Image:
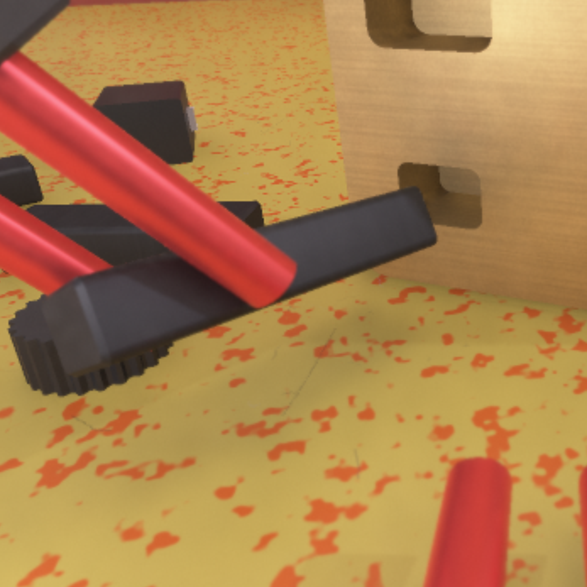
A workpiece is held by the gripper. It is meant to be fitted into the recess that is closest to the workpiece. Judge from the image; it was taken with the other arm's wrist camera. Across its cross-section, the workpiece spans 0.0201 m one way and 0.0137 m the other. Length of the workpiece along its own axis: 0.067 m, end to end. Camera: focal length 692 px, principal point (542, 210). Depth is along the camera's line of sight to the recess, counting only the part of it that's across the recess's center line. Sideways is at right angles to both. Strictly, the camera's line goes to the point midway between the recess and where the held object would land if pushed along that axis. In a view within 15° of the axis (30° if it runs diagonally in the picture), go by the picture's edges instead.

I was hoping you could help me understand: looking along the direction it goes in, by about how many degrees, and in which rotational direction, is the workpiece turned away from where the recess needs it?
28° counterclockwise

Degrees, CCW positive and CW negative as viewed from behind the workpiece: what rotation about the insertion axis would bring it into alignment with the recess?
-28°

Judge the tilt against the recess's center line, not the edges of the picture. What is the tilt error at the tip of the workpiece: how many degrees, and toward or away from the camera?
11° toward the camera

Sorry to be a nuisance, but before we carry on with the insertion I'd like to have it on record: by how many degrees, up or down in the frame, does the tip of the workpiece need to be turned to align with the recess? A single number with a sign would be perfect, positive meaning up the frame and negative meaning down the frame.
+16°
